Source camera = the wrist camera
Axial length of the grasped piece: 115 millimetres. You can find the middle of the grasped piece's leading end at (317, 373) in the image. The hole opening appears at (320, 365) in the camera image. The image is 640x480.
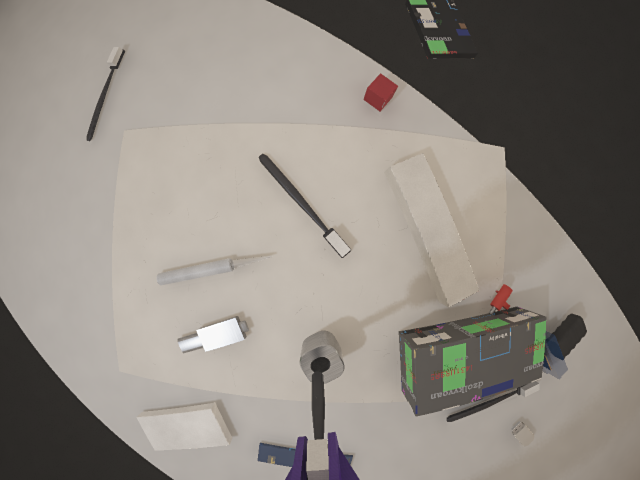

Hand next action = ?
Twist the grasped piece 23 deg anticlockwise, as seen from its rear end. Then slide it straight in.
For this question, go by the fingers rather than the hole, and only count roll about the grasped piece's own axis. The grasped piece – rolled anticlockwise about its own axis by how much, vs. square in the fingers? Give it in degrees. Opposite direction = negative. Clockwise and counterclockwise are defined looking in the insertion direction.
-5
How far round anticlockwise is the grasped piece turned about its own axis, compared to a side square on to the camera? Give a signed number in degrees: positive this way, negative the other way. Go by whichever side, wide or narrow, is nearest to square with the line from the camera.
+5
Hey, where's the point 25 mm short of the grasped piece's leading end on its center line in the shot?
(317, 390)
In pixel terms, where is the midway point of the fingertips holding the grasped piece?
(319, 442)
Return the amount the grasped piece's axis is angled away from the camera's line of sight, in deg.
27
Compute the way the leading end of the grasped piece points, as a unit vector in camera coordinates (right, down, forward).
[-0.02, -0.04, 1.00]
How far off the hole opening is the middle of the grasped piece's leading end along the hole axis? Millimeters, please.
16.2 mm
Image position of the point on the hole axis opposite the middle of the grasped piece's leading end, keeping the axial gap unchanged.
(320, 373)
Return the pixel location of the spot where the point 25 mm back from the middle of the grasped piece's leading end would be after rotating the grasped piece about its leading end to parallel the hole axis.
(317, 389)
